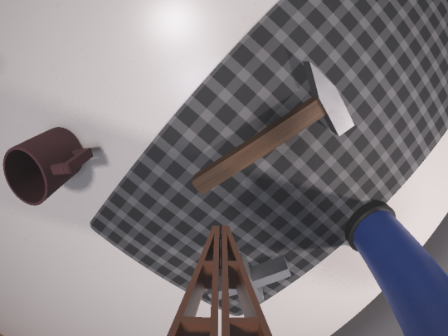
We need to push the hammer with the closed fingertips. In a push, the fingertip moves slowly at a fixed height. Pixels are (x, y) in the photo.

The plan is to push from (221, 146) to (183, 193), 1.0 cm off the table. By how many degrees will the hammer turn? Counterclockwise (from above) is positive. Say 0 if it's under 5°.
0
